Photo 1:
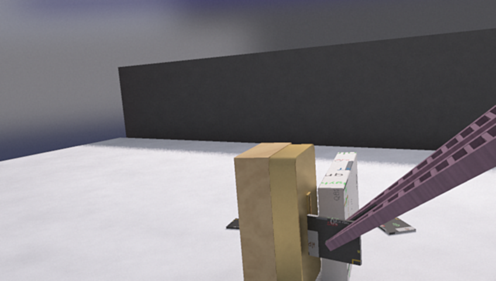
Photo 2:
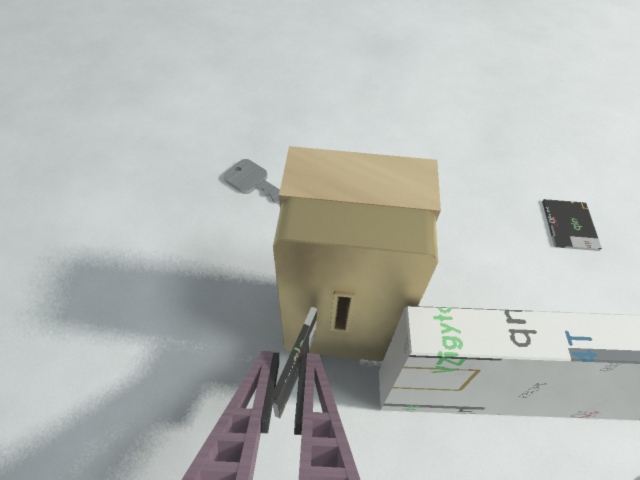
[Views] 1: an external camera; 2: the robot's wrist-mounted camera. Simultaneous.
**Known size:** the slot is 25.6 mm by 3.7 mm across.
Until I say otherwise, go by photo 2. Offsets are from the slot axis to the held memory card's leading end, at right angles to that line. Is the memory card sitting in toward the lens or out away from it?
out
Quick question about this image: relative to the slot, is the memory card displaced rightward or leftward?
It's displaced leftward.
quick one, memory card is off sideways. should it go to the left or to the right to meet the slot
to the right
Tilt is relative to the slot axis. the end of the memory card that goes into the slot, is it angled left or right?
right
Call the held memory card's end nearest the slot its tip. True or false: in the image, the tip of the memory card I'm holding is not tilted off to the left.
True
